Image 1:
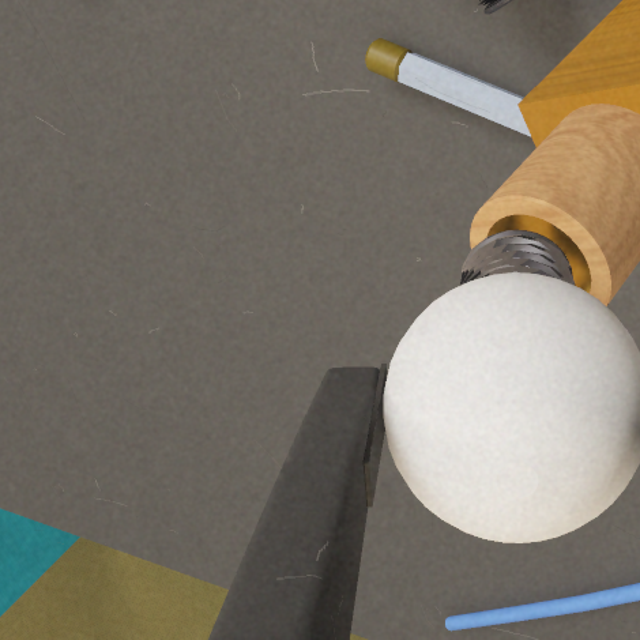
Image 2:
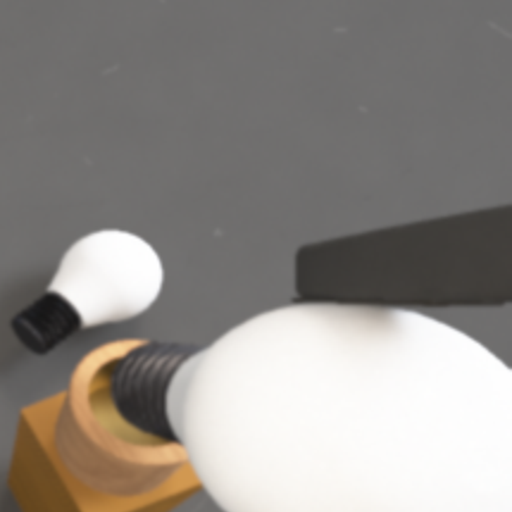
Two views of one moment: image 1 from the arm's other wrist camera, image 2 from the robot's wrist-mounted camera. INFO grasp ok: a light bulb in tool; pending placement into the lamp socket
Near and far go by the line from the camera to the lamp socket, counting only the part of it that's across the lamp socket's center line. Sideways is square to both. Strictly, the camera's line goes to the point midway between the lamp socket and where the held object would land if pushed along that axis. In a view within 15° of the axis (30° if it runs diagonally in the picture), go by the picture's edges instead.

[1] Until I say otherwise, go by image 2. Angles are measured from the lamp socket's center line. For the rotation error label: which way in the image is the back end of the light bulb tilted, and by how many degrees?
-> Right, 13°

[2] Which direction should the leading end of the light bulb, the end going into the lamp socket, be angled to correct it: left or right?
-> right

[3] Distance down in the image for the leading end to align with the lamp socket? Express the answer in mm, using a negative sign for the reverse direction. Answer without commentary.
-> 0.3

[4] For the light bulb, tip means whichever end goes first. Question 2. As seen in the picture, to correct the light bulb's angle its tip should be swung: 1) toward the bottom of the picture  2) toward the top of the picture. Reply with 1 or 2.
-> 1

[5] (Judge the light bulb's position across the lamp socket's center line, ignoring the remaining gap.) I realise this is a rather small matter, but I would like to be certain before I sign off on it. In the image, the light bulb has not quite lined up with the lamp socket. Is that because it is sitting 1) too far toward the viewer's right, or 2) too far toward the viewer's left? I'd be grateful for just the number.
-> 1

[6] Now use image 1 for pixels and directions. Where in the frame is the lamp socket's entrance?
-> [537, 264]

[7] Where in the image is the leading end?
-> [517, 279]

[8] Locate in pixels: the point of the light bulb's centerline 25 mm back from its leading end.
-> [517, 360]

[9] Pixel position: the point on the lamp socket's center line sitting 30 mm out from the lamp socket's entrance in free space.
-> [432, 392]

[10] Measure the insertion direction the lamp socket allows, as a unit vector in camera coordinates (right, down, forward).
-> [0.48, -0.57, 0.66]

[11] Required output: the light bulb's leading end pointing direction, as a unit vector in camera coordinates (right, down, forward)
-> [0.00, -0.40, 0.91]

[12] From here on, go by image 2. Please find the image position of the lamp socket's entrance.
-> [141, 399]

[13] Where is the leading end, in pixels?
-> [154, 386]

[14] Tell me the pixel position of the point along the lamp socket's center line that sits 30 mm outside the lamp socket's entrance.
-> [186, 331]

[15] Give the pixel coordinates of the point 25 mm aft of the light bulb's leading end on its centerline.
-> [264, 413]

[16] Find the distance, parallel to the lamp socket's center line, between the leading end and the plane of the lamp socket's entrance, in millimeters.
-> 5.6 mm

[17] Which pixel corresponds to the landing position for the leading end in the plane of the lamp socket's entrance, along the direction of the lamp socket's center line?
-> [147, 397]

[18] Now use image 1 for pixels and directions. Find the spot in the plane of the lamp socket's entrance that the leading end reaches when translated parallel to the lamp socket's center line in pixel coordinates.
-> [535, 258]
